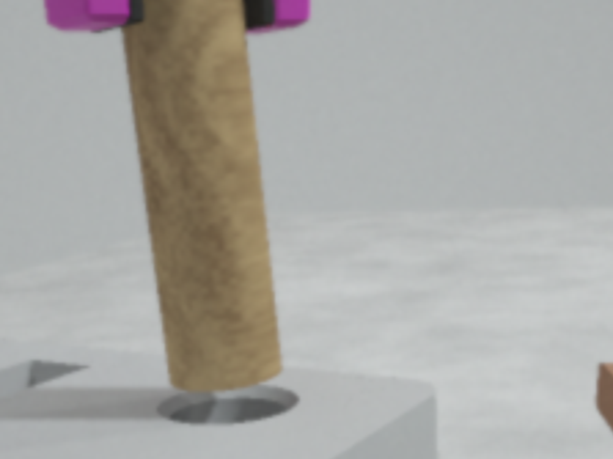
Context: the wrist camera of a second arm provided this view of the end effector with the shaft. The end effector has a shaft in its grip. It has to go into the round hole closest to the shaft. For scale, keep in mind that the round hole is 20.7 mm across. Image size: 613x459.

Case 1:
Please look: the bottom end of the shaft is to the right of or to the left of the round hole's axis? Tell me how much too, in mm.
0 mm

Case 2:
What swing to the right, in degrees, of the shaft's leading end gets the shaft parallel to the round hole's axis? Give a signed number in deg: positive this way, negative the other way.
-3

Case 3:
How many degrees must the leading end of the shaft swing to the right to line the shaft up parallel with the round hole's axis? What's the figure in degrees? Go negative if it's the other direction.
-3
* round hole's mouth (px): x=228, y=403
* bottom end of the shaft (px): x=226, y=374
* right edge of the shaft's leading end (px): x=282, y=367
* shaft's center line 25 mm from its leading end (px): x=208, y=230
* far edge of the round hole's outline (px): x=227, y=387
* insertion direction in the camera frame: [0.05, 0.98, 0.21]
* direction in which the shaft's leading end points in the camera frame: [0.10, 0.97, 0.24]
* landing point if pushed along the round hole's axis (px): x=228, y=403
